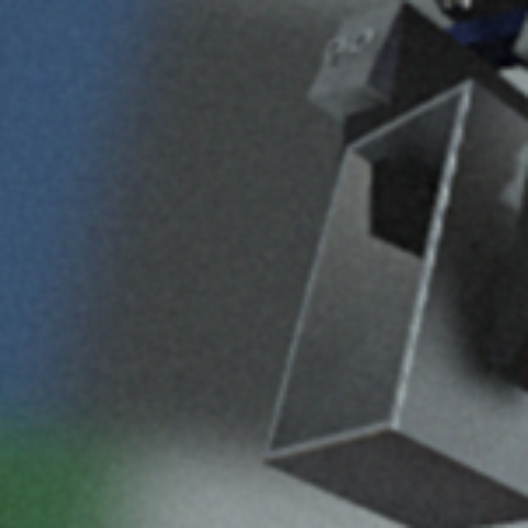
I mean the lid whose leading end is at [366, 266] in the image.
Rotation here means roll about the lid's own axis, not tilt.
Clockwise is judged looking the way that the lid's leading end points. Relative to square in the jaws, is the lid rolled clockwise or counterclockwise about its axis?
Clockwise

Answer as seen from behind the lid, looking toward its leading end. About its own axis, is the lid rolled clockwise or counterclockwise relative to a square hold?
Clockwise

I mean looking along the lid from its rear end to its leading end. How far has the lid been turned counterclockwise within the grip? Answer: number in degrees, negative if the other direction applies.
-16
